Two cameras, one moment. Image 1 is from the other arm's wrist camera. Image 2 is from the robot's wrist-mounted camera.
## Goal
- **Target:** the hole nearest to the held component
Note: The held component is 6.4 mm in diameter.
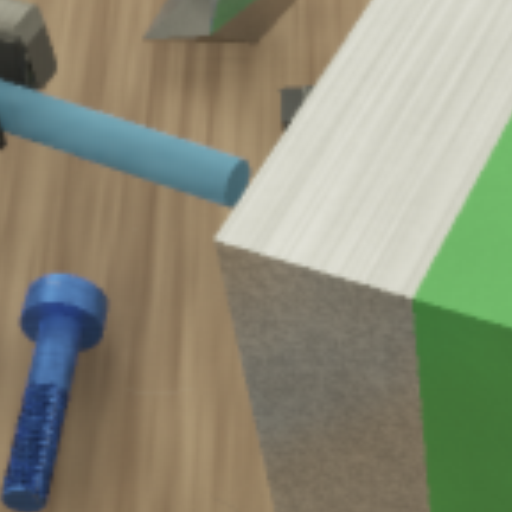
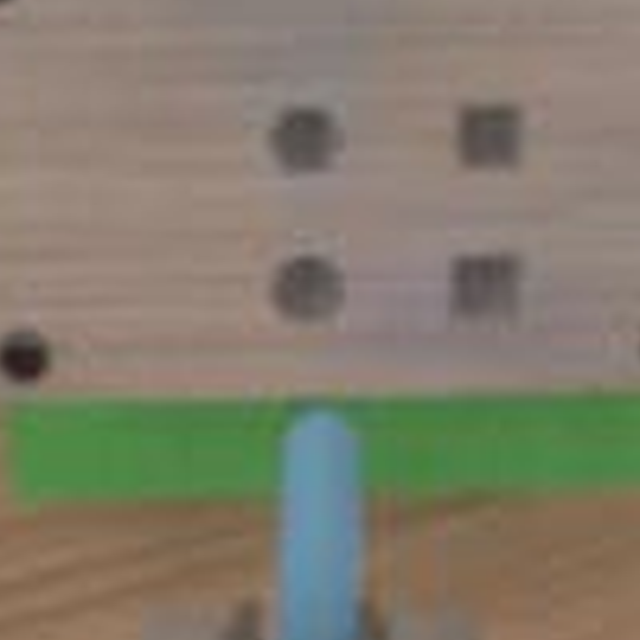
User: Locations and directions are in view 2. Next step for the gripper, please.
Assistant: Tilt the held component's rear end 2° right, pivoting on its tip. Shift the held component 1.0 mm left and 2.0 mm to the near side. Then slide it straight in.
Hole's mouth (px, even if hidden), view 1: (413, 216)
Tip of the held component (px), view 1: (237, 183)
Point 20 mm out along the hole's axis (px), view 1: (265, 174)
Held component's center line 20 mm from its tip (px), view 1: (100, 138)
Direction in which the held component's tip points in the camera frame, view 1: [0.92, 0.31, -0.23]
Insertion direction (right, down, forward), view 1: [0.94, 0.27, -0.22]
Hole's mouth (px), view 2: (308, 290)
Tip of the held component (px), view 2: (324, 444)
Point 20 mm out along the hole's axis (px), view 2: (310, 402)
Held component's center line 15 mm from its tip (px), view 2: (320, 544)
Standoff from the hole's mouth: 23.7 mm
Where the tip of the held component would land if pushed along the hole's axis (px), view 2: (319, 308)
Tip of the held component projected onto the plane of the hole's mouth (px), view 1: (410, 233)
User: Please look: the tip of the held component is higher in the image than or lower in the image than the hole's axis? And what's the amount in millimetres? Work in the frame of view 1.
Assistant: Lower, 2.1 mm
